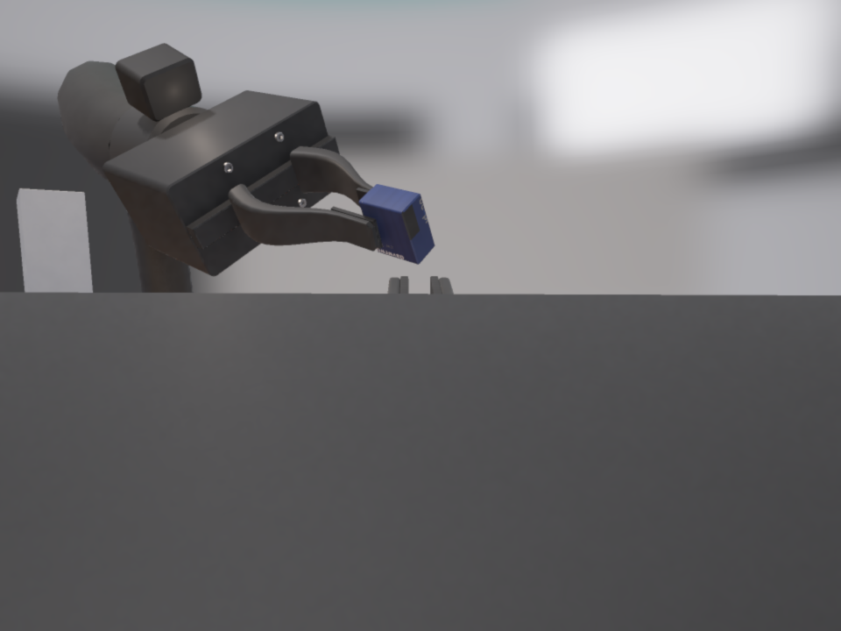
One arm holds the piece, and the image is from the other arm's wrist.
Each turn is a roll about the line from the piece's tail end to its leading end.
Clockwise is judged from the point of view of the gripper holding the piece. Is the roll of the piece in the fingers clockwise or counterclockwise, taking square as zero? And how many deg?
clockwise, 7°
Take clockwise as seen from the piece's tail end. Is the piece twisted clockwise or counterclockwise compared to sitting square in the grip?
clockwise
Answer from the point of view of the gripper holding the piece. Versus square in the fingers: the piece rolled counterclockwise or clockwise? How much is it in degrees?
clockwise, 7°
